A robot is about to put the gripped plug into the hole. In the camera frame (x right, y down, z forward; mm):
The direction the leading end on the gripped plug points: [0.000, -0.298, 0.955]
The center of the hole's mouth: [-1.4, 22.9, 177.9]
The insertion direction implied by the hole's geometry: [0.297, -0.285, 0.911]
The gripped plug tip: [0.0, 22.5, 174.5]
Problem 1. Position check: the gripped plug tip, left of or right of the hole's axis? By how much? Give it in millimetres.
2.2 mm right

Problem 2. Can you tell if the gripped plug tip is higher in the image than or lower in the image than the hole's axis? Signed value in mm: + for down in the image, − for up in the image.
-1.3

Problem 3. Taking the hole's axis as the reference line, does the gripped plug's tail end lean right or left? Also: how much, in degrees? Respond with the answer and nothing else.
17 degrees right
